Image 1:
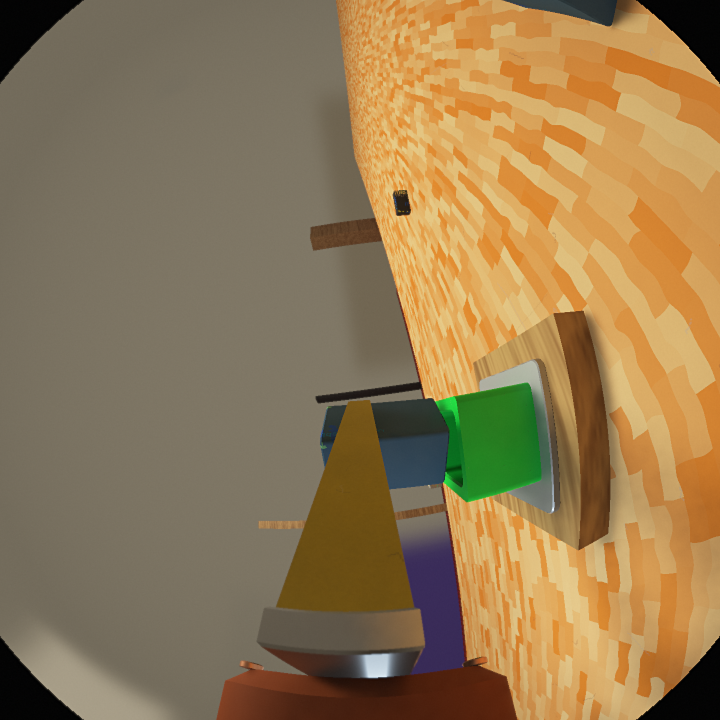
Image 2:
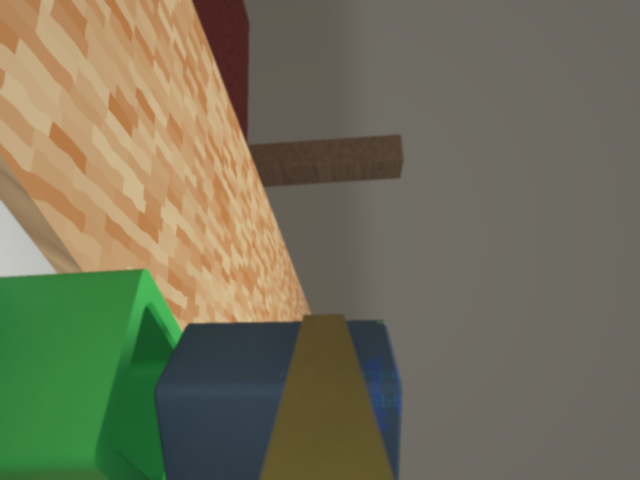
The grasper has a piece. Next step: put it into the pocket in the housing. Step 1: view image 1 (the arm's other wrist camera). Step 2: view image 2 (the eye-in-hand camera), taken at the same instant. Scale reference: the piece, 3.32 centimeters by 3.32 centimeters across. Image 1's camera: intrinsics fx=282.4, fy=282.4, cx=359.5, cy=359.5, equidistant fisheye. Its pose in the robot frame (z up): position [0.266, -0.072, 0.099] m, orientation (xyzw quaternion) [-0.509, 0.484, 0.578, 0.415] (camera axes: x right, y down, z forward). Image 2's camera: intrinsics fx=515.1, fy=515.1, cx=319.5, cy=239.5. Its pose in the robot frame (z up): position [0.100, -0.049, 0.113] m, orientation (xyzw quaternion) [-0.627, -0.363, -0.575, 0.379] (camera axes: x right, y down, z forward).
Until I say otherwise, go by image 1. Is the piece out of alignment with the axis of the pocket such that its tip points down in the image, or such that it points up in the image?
down
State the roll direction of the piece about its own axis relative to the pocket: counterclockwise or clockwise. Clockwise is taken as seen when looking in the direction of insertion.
clockwise
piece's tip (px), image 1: (439, 439)
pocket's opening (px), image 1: (448, 446)
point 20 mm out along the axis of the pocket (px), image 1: (410, 453)
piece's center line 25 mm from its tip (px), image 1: (389, 444)
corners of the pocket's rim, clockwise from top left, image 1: (436, 413), (453, 411), (463, 487), (444, 473)
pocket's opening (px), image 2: (156, 396)
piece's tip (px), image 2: (178, 405)
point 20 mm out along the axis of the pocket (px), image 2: (233, 392)
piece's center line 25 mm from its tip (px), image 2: (274, 404)
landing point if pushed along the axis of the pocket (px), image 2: (161, 406)
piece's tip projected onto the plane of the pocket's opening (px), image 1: (447, 437)
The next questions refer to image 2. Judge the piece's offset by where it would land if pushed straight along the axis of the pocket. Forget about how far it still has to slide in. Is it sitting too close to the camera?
No
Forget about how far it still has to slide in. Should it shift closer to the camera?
Yes
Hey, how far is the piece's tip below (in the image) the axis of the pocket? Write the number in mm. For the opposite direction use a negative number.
2.7
